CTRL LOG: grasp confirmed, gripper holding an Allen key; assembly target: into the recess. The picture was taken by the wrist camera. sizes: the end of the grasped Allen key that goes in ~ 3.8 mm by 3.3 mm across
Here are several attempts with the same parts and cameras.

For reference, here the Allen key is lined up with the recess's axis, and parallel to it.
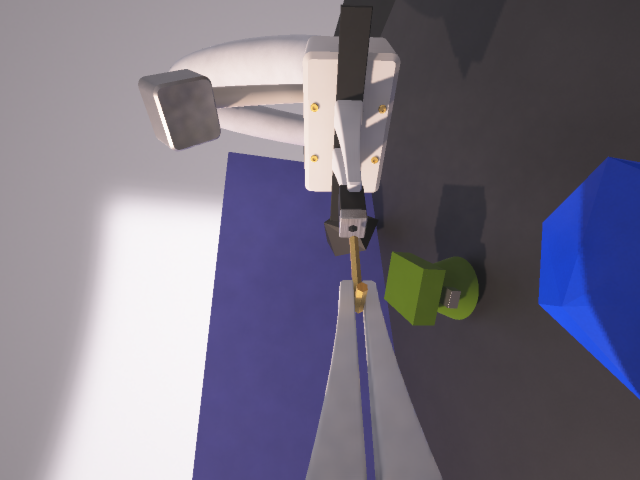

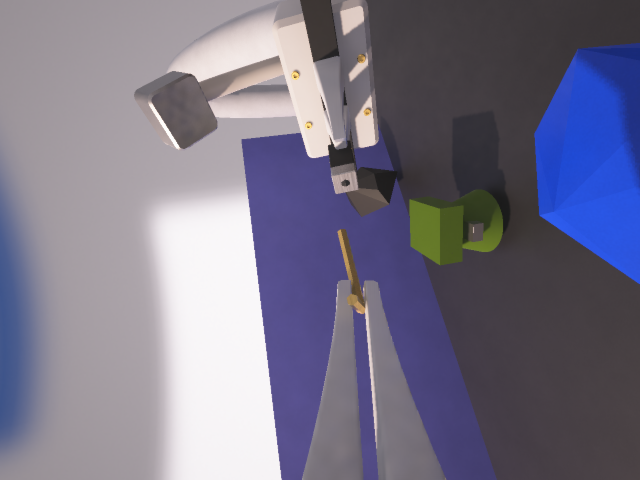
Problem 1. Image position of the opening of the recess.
(345, 183)

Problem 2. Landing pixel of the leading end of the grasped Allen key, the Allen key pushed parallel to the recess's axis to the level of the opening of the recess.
(335, 184)

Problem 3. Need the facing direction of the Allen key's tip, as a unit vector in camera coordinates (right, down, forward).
[-0.17, -0.85, 0.49]

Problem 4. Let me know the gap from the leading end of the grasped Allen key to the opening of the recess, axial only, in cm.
2.79 cm

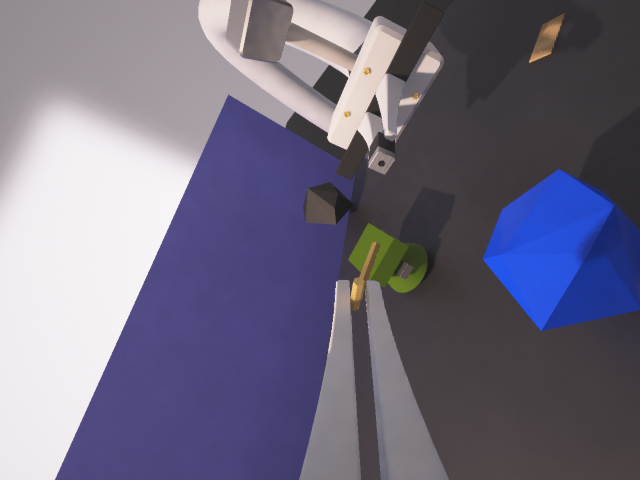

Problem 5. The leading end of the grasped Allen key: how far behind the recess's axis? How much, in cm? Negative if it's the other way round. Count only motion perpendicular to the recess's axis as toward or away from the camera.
-0.12

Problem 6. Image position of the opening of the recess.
(381, 163)

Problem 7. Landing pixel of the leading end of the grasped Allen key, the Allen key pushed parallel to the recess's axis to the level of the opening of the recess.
(378, 161)

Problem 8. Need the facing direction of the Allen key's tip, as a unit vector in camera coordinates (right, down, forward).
[0.36, -0.61, 0.71]

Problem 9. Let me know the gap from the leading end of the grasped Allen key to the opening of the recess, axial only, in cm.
6.43 cm

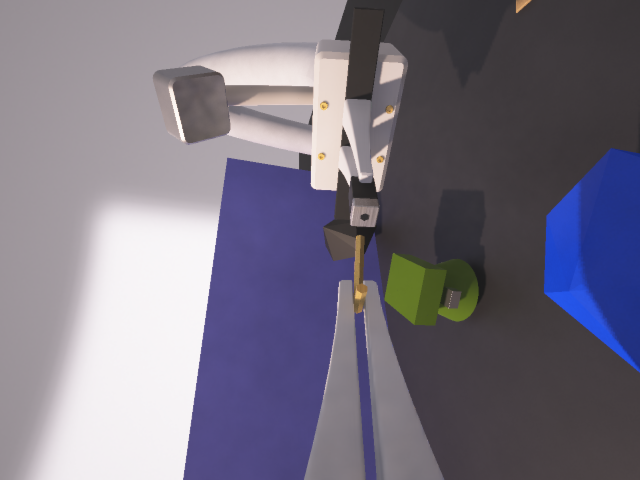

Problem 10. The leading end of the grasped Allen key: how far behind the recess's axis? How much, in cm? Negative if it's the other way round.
+0.04

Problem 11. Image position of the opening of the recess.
(364, 217)

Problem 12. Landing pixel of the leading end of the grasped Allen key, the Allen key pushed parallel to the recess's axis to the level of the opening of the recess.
(358, 218)

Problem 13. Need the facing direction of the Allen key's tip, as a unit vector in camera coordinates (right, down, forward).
[0.11, -0.74, 0.66]

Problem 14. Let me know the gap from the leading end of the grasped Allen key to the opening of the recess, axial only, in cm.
1.20 cm
